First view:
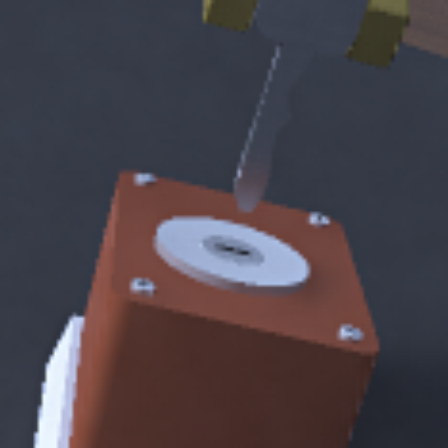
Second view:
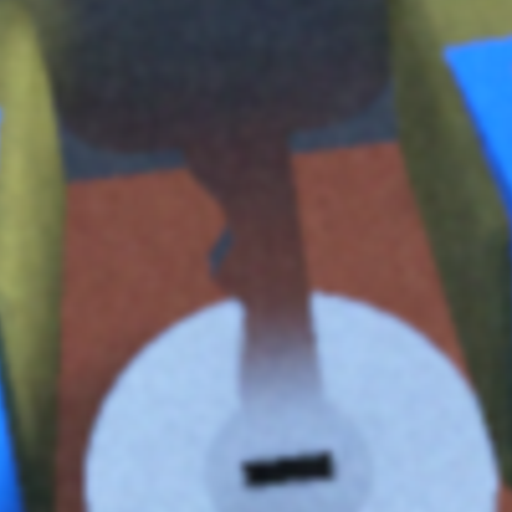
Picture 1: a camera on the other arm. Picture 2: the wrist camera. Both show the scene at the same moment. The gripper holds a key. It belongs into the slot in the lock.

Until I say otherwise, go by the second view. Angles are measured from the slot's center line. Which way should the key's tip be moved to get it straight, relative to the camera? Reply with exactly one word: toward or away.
away
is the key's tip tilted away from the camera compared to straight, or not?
no
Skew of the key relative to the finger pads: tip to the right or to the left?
right
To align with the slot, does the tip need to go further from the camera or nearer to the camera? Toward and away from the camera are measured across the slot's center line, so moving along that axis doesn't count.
further
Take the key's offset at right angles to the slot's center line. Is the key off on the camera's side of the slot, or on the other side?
the camera's side
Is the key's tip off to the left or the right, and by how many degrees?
The right, 2°
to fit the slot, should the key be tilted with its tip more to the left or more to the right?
left
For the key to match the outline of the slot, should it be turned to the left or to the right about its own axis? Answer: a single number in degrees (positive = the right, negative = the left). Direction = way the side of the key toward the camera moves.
0
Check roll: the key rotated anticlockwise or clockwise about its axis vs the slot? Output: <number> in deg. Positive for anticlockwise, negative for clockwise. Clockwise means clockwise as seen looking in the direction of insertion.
0
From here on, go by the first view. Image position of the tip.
(244, 208)
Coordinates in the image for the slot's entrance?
(233, 250)
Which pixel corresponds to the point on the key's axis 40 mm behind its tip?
(309, 11)
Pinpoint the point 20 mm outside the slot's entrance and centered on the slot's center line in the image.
(260, 151)
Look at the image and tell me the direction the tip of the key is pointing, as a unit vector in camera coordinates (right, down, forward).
[-0.26, 0.83, 0.50]
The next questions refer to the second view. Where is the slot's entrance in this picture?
(288, 470)
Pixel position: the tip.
(283, 432)
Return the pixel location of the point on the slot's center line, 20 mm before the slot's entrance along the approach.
(273, 335)
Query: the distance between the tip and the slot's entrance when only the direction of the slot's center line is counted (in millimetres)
8.2 mm
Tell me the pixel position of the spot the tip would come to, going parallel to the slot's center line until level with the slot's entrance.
(289, 483)
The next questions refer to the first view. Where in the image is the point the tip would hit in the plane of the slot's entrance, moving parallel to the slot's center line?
(233, 248)
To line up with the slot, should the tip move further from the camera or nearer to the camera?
nearer
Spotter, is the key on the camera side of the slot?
No
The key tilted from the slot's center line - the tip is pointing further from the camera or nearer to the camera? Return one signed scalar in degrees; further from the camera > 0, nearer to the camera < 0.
5
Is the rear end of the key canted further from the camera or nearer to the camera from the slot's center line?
nearer
